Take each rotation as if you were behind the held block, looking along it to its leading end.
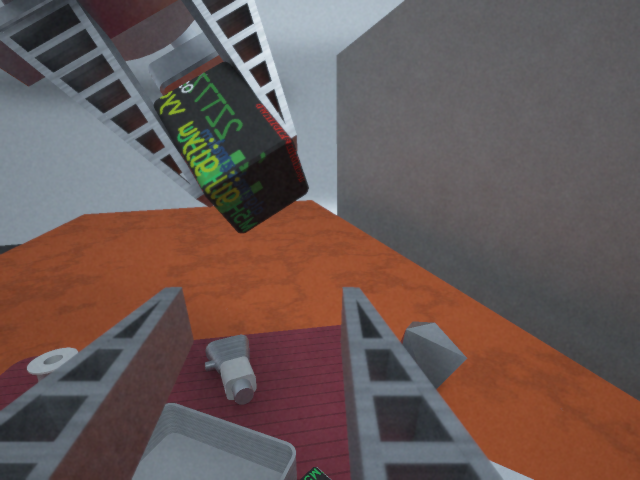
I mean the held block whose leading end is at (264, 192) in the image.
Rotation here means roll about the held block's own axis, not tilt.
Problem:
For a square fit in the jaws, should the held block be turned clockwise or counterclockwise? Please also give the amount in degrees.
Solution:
Clockwise, 1°
